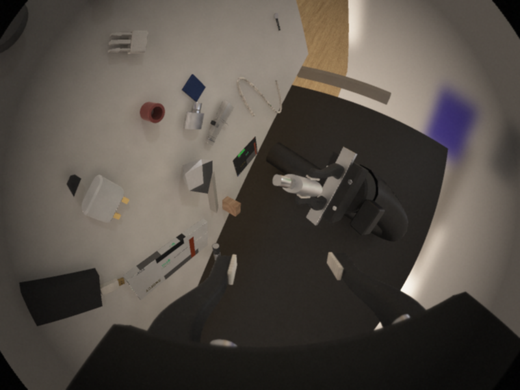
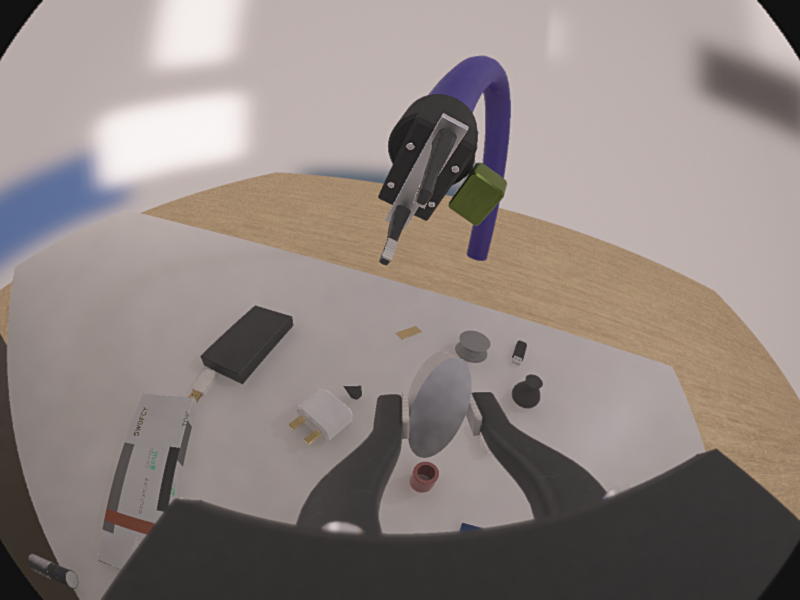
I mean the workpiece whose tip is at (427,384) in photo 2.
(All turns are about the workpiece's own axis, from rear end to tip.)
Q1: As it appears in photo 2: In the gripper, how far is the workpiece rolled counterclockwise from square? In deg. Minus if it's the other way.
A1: -19.8

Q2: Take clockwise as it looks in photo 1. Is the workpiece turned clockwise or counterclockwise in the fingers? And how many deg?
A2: 19.8° counterclockwise

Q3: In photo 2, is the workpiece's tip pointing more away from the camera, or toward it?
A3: Away

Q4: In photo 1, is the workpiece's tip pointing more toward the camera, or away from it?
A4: Toward

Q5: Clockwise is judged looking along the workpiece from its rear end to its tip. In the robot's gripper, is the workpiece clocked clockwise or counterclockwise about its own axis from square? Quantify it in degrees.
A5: 19.8° clockwise

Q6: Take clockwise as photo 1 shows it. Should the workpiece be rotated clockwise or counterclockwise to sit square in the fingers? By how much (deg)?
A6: 19.8° clockwise
